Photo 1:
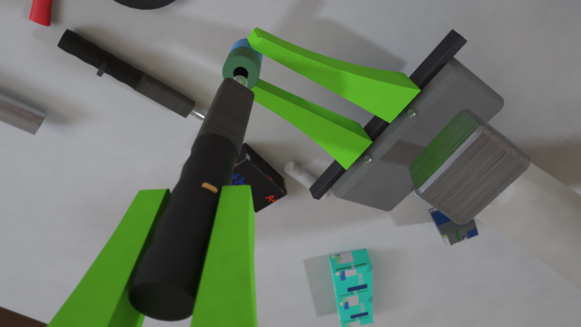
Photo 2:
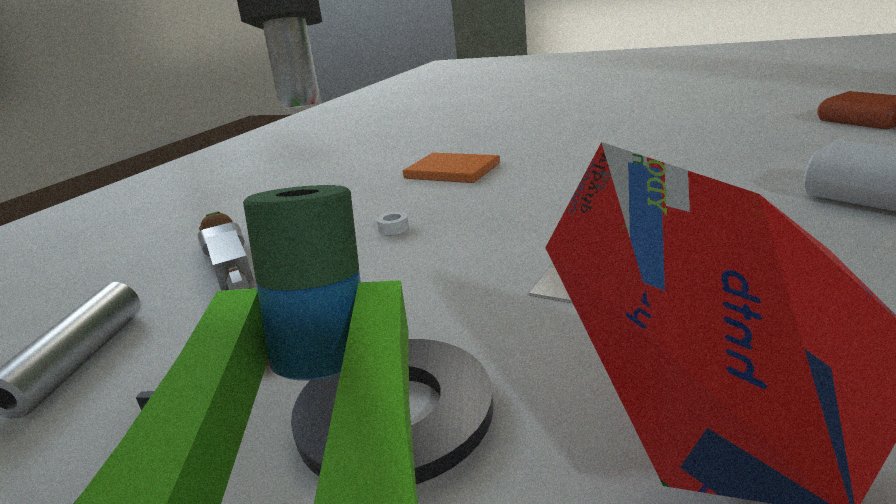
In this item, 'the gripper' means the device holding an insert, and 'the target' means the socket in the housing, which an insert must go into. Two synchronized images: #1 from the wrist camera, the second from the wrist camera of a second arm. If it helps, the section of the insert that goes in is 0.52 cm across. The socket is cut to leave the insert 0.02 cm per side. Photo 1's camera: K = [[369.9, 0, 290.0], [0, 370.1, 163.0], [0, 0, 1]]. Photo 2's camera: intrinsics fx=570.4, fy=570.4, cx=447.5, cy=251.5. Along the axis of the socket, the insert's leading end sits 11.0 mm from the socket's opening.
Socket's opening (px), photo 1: [240, 74]
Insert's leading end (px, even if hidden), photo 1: [240, 80]
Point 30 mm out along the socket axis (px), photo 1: [230, 108]
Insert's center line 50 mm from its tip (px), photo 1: [210, 167]
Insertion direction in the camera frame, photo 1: [-0.01, -0.55, 0.84]
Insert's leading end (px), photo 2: [300, 106]
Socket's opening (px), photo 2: [297, 192]
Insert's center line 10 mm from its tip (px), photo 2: [284, 22]
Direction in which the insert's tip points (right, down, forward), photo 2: [0.13, 0.96, 0.25]
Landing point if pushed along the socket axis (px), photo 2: [311, 192]
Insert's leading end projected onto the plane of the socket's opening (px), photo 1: [243, 70]
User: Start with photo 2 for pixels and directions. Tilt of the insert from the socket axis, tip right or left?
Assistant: Right
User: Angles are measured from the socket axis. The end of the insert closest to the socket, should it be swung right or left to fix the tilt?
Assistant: It should be swung left.
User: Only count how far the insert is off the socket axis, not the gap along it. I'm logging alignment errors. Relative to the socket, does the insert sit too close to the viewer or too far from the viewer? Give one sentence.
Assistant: It sits too close to the viewer.
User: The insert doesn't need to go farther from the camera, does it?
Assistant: Yes, it does.
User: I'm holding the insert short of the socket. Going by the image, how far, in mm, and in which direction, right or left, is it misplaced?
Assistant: 1.8 mm, right
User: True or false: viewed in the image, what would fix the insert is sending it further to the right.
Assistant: False
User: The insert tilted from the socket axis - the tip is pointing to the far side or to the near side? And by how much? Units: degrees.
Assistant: Near side, 1°
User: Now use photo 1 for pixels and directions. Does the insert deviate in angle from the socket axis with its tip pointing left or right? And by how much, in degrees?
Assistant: Right, 1°
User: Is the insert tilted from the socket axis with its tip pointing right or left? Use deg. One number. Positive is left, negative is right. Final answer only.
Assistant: -1
